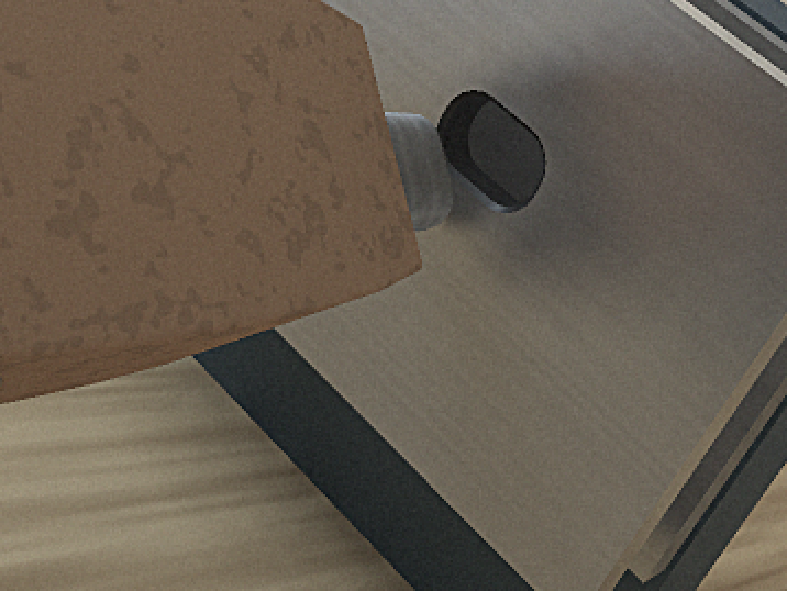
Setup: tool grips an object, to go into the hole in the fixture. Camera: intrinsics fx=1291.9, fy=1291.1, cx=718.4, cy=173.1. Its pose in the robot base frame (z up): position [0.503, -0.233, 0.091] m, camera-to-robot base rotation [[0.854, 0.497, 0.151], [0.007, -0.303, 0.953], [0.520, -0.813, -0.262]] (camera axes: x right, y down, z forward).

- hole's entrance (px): (489, 151)
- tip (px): (418, 172)
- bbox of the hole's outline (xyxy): [439, 96, 540, 206]
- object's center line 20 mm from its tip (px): (254, 172)
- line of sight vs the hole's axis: 36°
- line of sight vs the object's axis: 37°
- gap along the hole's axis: 2.5 mm
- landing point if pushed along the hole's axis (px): (436, 172)
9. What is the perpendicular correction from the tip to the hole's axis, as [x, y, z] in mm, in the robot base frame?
[3.2, -1.8, 4.9]
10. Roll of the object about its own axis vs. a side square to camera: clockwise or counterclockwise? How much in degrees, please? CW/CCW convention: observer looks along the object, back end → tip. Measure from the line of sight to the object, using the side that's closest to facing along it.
counterclockwise, 17°
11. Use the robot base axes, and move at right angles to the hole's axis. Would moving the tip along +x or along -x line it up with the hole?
+x
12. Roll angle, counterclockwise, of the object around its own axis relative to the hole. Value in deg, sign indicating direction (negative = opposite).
-37
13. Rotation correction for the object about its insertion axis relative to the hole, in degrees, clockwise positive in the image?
-37
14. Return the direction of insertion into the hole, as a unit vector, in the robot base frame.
[0.50, 0.87, 0.00]
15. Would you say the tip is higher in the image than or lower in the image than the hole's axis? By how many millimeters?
lower, 1.8 mm
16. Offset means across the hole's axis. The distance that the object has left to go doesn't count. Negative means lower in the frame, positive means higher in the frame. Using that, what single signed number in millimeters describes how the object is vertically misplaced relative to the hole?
-1.8 mm
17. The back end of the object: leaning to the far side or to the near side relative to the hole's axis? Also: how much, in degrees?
near side, 1°
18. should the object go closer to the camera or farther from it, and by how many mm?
closer to the camera, 5.9 mm
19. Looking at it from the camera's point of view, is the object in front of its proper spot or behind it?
behind
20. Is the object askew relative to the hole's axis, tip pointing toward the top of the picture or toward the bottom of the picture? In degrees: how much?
down, 1°
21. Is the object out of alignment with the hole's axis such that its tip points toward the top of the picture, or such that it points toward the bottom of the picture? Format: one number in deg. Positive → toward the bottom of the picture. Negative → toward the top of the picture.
+1
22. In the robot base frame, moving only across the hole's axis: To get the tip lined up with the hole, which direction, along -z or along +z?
+z
